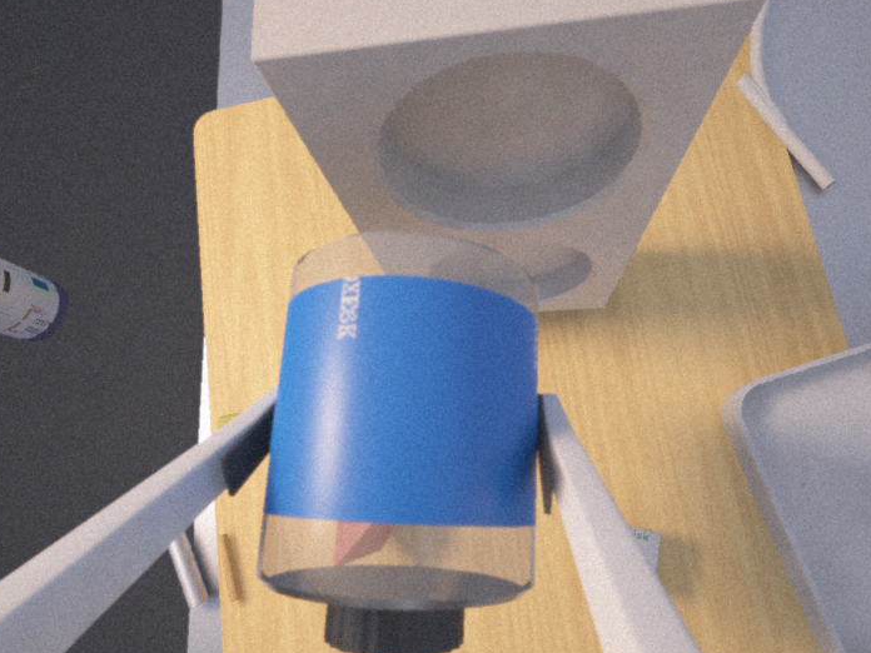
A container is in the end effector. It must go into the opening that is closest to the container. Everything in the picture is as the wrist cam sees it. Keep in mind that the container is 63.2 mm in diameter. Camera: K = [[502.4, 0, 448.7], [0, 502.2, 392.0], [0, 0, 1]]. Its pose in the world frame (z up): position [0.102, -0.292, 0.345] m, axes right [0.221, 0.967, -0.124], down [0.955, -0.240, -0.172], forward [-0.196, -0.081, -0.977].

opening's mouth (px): [506, 165]
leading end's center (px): [417, 289]
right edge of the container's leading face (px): [529, 292]
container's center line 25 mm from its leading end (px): [411, 381]
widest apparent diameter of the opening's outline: 267 px
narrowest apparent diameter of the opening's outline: 165 px
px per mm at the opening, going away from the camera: 2.4
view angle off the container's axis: 67°
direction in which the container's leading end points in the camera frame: [0.05, -0.98, 0.21]
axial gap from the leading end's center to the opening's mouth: 32.0 mm
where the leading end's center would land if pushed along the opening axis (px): [416, 178]
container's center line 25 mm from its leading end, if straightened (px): [417, 382]
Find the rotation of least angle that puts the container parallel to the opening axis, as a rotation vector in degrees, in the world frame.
[0, 2, 3]
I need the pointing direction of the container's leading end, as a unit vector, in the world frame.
[-0.96, 0.26, -0.04]
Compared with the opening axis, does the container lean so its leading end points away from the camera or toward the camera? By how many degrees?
2° away
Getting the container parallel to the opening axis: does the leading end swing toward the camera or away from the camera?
toward
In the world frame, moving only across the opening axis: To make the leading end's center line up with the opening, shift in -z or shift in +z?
+z
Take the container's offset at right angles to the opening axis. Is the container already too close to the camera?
No
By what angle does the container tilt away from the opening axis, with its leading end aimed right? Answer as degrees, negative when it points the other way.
4
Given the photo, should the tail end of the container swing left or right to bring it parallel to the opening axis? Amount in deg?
4° right
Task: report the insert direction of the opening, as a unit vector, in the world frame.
[-0.98, 0.20, 0.00]
